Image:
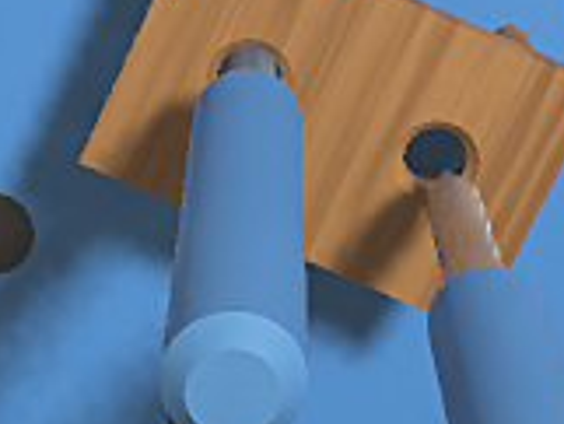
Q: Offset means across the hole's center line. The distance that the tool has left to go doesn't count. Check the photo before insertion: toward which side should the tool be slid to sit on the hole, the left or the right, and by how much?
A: The left, 0.7 mm
